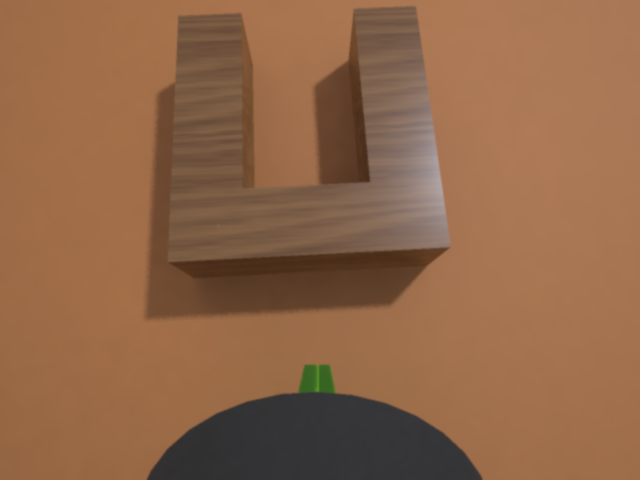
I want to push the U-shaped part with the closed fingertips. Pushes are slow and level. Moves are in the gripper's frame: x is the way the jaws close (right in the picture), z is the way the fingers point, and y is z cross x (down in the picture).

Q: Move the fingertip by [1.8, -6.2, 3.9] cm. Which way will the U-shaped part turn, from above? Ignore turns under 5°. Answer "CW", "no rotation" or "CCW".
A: CCW

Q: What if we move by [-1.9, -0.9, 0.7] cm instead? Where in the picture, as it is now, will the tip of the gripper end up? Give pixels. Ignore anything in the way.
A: [264, 349]
